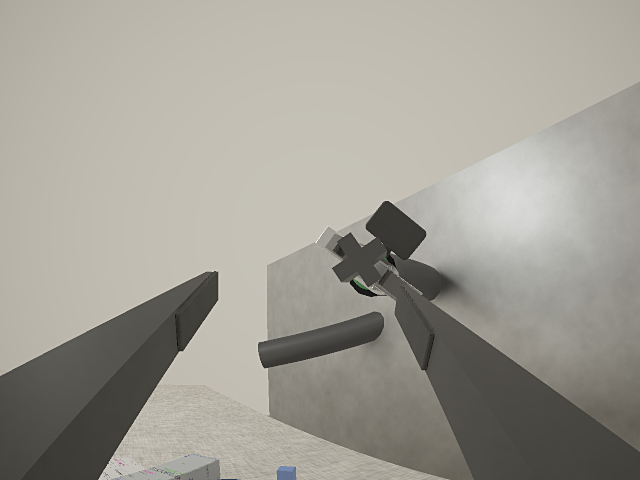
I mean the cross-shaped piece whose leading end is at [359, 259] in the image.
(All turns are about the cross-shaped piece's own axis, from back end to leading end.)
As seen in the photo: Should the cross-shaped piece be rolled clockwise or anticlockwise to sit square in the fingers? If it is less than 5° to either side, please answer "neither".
Anticlockwise

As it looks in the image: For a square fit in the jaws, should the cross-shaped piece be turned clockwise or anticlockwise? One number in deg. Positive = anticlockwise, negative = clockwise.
+20
